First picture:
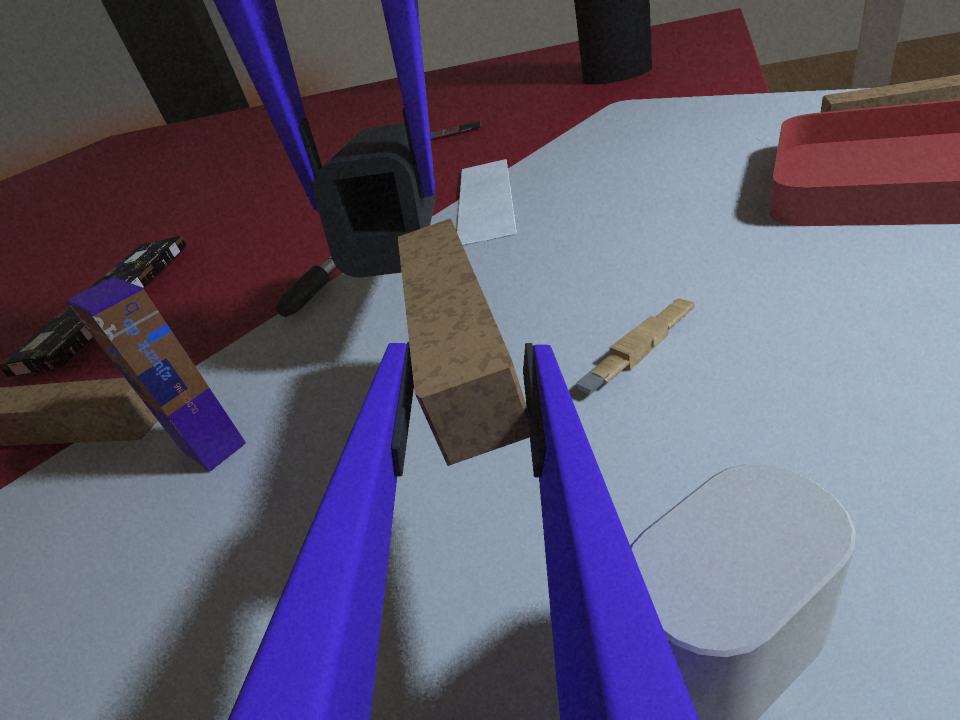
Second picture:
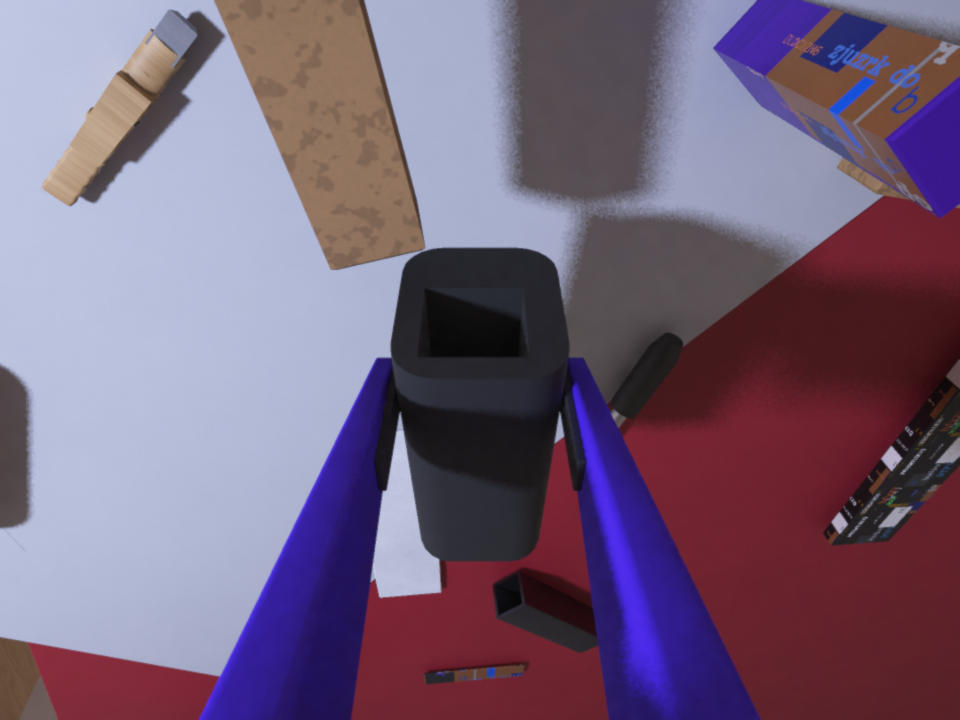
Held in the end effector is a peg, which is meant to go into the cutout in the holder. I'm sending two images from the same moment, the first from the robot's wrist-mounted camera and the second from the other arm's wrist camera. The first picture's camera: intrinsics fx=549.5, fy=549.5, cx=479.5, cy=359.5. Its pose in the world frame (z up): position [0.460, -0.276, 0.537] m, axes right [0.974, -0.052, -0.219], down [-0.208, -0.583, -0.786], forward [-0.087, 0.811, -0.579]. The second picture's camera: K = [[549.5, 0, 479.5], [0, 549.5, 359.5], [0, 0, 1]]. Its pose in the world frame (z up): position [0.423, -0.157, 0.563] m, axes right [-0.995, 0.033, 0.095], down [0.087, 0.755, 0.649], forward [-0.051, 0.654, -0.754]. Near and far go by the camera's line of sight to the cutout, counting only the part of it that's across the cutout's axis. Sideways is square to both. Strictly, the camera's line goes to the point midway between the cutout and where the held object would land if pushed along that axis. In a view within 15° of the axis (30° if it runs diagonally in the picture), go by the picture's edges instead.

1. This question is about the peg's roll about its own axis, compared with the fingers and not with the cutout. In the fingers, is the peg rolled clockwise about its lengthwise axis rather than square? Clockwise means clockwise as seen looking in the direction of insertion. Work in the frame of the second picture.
No
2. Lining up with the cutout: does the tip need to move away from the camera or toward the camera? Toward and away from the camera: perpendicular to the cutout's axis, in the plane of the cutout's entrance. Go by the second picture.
Toward
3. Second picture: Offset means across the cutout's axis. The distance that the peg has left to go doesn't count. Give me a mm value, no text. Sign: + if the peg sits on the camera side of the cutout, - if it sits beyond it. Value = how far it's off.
-17.8
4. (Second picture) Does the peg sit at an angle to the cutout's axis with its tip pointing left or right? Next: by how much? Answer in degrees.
Right, 8.9 degrees
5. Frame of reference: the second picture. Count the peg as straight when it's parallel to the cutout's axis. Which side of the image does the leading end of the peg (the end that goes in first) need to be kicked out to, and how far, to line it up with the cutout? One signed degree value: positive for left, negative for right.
8.9°
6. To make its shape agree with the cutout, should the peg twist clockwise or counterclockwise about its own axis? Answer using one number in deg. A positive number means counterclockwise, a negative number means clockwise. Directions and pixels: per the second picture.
-9.7
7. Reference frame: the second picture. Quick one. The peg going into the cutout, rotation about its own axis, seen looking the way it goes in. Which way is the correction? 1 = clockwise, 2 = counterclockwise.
1
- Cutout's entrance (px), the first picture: [370, 206]
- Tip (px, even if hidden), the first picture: [433, 252]
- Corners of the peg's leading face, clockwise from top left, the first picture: [401, 237], [448, 220], [464, 266], [418, 282]
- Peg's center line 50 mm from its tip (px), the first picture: [450, 313]
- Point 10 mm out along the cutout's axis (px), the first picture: [365, 215]
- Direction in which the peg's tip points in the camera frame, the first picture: [-0.16, -0.49, 0.86]
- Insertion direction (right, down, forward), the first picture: [-0.01, -0.52, 0.85]
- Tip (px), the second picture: [377, 237]
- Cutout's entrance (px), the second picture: [473, 320]
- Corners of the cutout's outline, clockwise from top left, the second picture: [424, 287], [523, 287], [529, 357], [416, 357]
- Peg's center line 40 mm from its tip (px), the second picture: [301, 11]
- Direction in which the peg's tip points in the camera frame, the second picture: [0.15, 0.68, 0.71]
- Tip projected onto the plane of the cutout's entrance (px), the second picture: [383, 272]
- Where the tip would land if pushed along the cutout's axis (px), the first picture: [434, 243]
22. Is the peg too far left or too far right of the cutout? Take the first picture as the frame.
right
